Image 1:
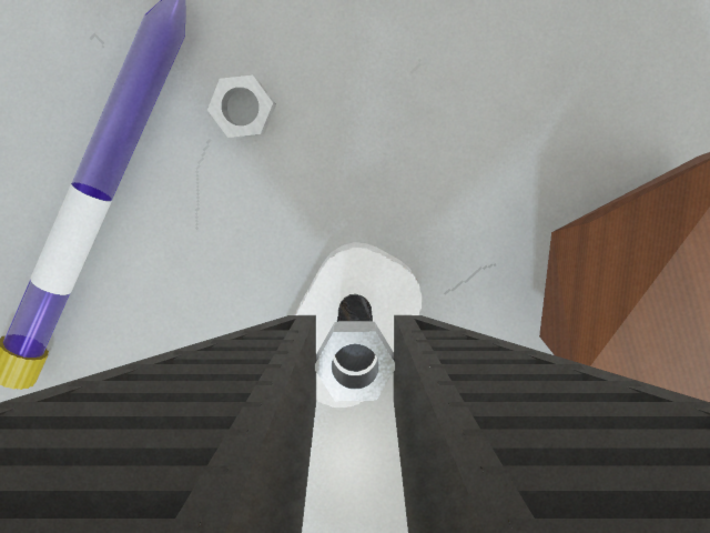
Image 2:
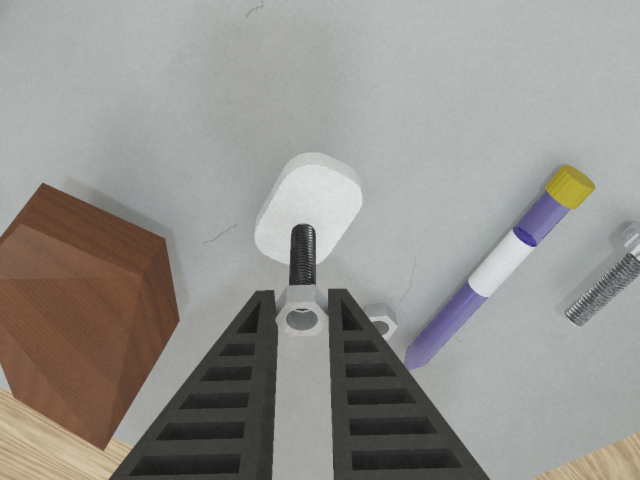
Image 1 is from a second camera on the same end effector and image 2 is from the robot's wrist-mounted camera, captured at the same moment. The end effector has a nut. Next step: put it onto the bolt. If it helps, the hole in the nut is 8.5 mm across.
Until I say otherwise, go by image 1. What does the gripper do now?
It's lined up and straight, so guide it straight on.
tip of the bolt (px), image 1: (355, 352)
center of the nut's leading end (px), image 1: (355, 354)
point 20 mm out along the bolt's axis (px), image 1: (355, 394)
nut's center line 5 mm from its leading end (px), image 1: (355, 363)
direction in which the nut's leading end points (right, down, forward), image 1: [0.00, -0.20, 0.98]
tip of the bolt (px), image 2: (302, 301)
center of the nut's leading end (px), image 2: (302, 301)
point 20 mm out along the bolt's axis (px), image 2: (301, 358)
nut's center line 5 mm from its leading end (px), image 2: (302, 314)
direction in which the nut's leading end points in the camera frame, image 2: [-0.01, -0.62, 0.78]
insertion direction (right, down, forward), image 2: [-0.01, -0.62, 0.78]
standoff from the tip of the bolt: 0.2 mm
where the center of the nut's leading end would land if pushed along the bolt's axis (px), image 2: (302, 301)
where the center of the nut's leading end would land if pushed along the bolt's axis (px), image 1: (355, 353)
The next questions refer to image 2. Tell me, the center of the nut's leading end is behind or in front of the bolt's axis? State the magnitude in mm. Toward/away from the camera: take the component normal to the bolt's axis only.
in front, 0.2 mm
